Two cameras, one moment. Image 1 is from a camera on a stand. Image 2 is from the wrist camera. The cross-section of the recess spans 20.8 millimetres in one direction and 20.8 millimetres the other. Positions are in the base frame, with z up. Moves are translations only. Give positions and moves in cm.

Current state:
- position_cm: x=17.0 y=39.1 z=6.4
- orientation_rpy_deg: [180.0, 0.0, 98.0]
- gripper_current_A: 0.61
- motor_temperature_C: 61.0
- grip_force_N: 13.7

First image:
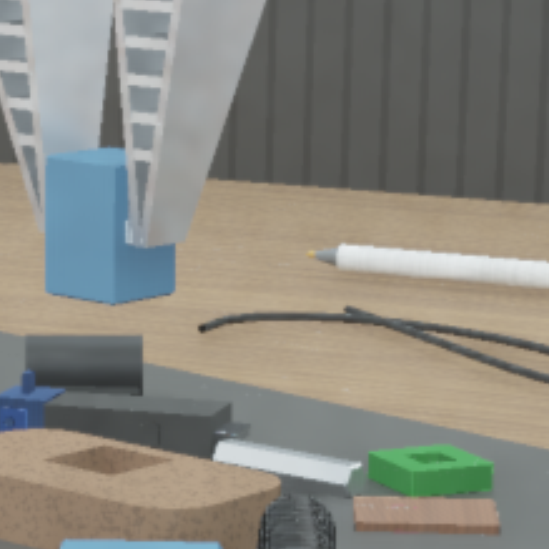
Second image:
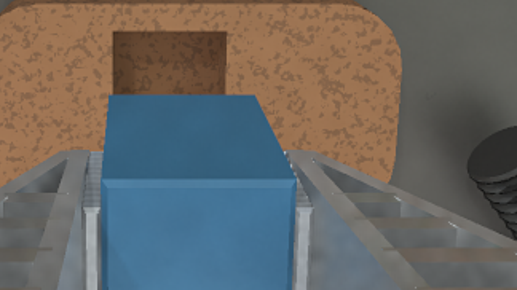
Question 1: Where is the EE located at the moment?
x=17.0 y=39.1 z=6.4
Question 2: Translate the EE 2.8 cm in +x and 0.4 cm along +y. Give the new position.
x=19.8 y=39.5 z=6.4
